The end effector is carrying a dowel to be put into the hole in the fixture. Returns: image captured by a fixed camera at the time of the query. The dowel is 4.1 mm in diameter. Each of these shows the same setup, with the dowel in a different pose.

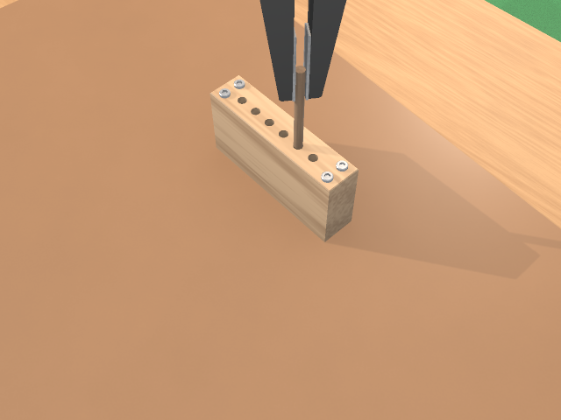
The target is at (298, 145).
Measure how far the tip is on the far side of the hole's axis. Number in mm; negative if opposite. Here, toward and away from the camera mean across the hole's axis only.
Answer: 0.0
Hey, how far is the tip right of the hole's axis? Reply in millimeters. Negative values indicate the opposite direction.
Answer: 0.0
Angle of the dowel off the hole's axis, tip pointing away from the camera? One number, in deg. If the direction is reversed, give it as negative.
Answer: 0.0
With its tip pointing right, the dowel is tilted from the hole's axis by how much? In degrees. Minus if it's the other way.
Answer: 0.0
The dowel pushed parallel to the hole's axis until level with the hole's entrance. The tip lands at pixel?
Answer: (298, 145)
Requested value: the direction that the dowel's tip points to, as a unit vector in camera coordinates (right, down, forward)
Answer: [0.00, 0.58, 0.81]

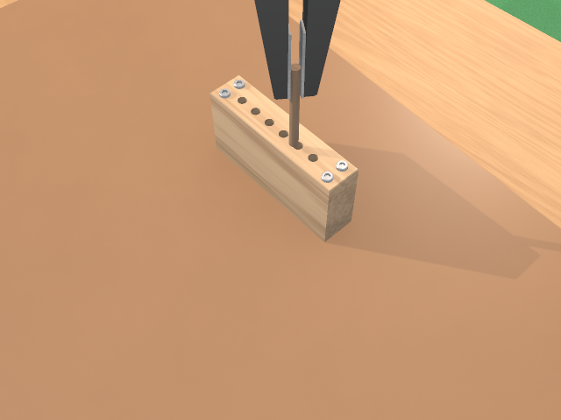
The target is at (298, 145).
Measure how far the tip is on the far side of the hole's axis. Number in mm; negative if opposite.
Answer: -1.0
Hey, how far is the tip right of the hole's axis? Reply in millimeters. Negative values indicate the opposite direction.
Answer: -1.9
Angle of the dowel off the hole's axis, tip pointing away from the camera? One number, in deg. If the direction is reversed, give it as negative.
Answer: 0.0
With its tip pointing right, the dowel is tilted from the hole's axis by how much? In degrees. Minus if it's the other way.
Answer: 0.0
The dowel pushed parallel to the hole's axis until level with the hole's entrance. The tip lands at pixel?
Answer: (293, 147)
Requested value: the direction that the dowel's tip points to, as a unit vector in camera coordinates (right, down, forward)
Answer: [0.00, 0.58, 0.81]

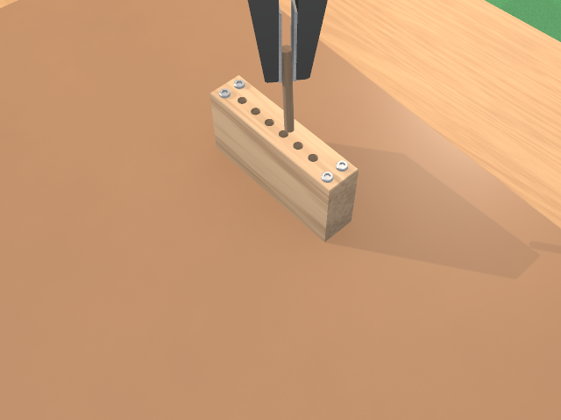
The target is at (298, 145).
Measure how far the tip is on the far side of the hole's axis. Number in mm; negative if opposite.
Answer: -1.6
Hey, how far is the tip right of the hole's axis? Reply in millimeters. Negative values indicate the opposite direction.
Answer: -3.8
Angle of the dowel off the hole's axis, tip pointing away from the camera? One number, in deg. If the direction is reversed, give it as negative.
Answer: 0.4
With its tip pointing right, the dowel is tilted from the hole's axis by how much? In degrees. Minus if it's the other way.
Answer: 2.1
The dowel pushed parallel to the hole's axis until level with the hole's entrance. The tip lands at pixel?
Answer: (289, 148)
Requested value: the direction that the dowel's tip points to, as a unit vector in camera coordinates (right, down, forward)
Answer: [0.04, 0.58, 0.82]

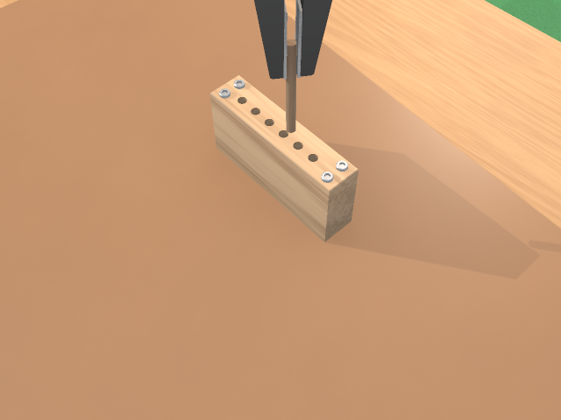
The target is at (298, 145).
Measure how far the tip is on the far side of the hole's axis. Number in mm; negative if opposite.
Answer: -1.5
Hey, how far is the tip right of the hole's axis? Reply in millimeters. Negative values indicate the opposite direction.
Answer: -3.1
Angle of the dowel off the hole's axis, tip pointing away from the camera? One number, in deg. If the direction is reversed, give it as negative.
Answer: -4.9
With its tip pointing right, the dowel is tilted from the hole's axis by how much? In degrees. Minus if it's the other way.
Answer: 0.7
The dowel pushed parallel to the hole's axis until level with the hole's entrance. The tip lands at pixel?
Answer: (290, 148)
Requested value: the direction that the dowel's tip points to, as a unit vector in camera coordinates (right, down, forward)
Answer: [0.01, 0.65, 0.76]

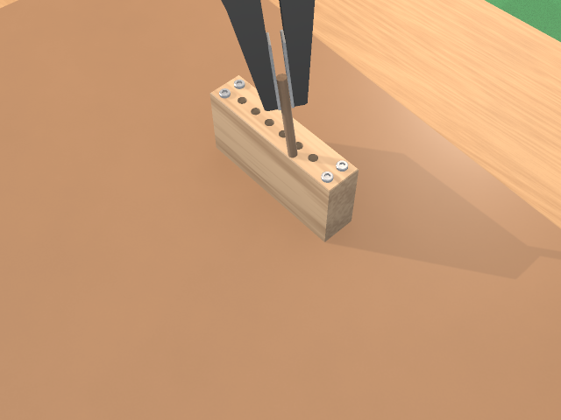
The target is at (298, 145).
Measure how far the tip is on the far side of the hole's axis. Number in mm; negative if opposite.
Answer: -5.1
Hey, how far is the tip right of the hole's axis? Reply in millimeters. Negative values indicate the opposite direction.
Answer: -2.1
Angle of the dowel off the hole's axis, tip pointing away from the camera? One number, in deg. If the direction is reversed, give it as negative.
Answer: -1.6
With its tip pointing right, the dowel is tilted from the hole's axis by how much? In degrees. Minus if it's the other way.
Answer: 6.4
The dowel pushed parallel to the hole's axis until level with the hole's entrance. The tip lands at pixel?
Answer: (292, 154)
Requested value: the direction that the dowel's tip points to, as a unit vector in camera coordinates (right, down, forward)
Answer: [0.11, 0.60, 0.79]

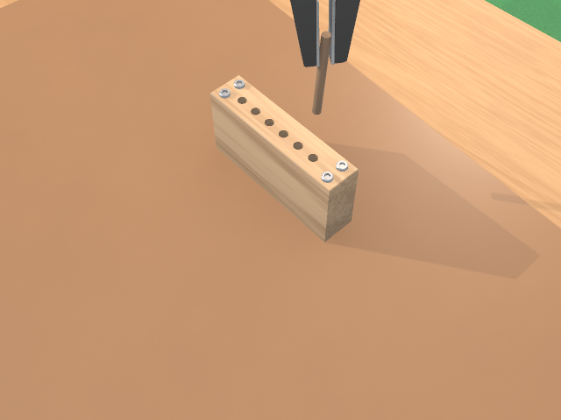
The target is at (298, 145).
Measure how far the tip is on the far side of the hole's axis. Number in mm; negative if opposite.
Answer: 19.3
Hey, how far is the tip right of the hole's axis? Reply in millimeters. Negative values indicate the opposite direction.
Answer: 7.3
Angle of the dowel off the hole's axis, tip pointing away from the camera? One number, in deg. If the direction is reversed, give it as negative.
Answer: -0.3
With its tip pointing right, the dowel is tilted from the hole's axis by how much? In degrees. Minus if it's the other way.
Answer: -2.7
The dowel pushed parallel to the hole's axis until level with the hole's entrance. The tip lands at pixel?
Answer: (316, 113)
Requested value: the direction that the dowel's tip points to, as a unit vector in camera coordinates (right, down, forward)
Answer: [-0.05, 0.58, 0.81]

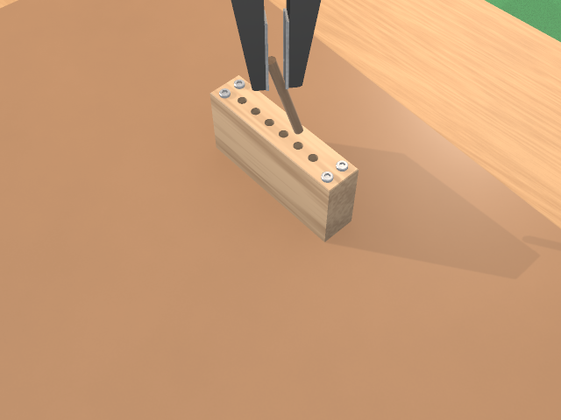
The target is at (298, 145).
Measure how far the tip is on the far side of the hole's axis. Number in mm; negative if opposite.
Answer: 0.0
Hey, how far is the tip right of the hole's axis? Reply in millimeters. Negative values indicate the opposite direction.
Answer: 0.0
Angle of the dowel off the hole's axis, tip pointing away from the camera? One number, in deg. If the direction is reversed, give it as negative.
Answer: 5.3
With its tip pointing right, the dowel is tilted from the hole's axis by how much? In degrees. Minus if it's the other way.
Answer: 14.7
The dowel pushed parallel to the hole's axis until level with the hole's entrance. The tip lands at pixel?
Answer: (298, 145)
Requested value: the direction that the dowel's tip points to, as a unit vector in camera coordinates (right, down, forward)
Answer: [0.26, 0.49, 0.83]

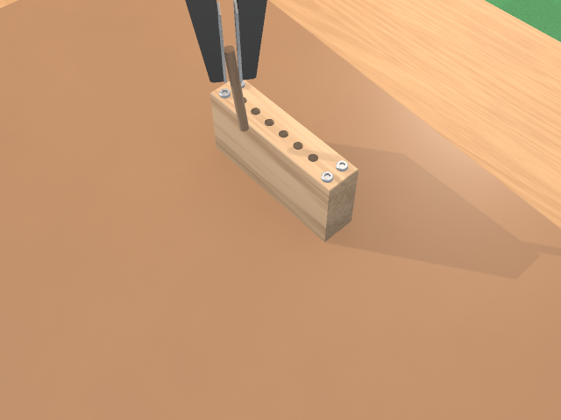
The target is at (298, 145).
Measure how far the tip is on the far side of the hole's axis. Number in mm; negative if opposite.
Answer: 2.2
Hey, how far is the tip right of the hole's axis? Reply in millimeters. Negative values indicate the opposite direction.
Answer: -22.5
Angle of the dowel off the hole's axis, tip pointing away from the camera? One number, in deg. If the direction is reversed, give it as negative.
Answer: 0.2
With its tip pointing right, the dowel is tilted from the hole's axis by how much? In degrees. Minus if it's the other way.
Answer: 5.0
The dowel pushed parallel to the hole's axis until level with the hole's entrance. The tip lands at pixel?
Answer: (245, 142)
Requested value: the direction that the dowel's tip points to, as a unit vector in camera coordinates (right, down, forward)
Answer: [0.09, 0.57, 0.81]
